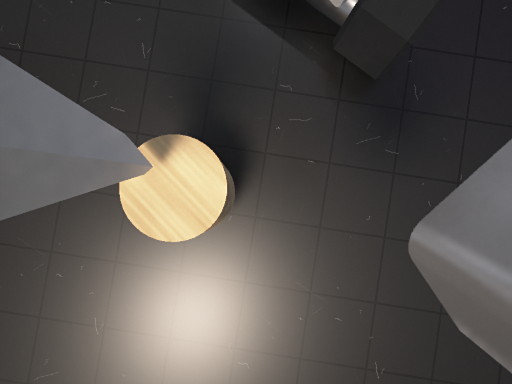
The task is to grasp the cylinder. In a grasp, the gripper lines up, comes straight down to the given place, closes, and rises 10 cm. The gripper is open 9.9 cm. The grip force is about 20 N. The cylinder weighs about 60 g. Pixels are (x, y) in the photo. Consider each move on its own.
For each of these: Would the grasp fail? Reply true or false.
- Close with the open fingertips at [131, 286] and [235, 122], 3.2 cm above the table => false
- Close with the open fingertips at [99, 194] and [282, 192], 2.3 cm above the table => false
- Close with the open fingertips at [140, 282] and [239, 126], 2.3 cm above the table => false
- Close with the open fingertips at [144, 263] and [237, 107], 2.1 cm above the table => false
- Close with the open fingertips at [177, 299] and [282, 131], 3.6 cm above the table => true
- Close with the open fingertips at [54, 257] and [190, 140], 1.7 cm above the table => true
